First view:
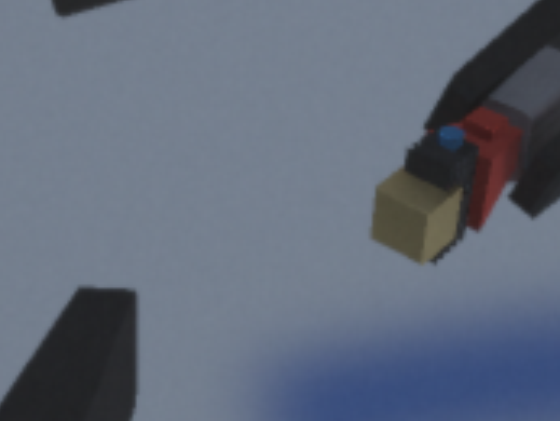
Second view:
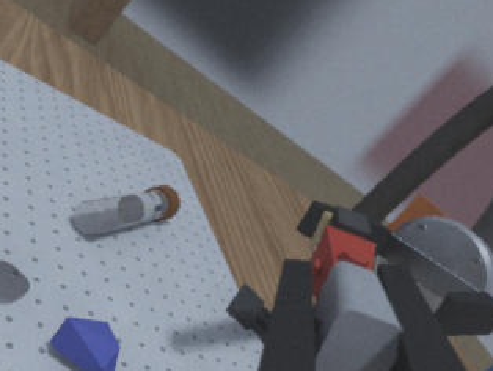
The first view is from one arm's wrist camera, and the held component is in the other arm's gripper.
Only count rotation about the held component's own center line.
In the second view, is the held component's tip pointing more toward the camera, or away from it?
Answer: away
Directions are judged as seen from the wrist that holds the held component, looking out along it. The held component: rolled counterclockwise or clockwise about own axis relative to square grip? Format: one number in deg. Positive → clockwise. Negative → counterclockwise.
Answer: 19
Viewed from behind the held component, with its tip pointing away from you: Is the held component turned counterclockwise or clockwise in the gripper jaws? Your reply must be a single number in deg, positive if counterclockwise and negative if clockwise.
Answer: -19
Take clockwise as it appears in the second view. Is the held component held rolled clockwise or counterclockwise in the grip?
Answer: clockwise
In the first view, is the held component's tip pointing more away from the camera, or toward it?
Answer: toward
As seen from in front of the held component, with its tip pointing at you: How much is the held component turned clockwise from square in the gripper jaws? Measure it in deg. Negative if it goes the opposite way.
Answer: -19
